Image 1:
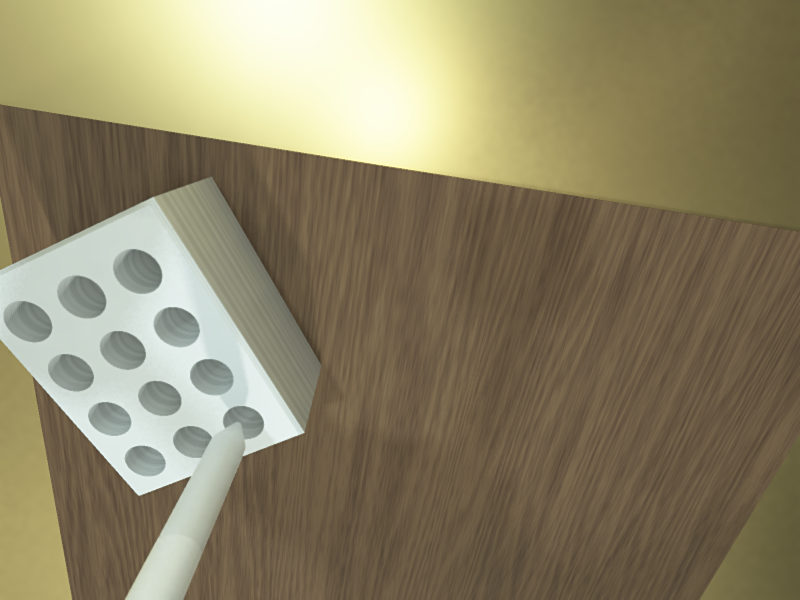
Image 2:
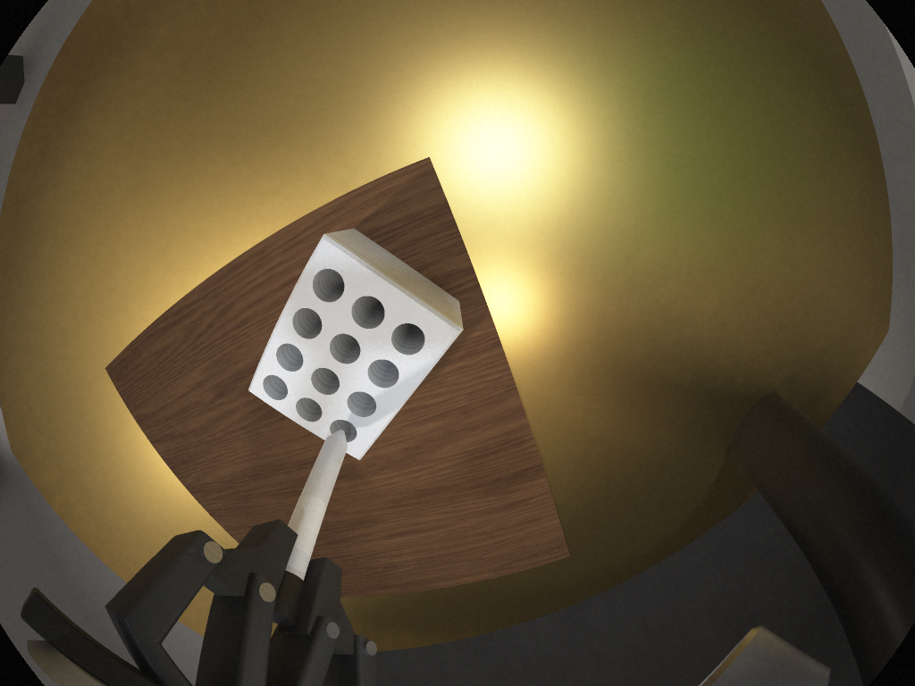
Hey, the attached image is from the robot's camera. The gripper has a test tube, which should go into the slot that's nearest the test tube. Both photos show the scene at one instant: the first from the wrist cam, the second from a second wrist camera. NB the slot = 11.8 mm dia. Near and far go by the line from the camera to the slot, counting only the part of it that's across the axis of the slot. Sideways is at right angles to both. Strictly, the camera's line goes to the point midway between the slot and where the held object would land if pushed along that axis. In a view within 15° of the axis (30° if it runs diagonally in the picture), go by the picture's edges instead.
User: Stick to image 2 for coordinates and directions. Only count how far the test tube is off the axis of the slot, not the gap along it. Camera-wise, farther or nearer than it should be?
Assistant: Nearer
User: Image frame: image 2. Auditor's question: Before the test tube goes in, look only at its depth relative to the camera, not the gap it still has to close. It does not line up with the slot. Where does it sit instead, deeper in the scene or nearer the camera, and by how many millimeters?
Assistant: Nearer the camera, 1.1 mm
